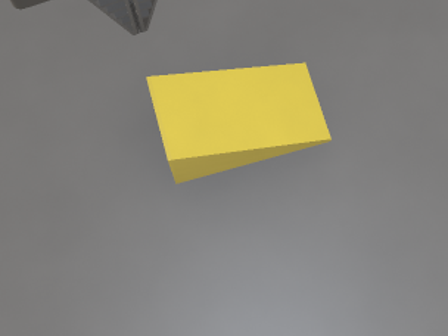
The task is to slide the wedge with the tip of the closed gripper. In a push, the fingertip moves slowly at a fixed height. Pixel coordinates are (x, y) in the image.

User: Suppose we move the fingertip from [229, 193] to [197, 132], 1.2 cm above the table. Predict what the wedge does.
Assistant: It slides, and turns clockwise by about 15° (seen from above).

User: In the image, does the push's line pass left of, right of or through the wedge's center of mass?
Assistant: Left of it

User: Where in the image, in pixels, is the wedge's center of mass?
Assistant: [219, 120]

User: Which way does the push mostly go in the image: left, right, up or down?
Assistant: up
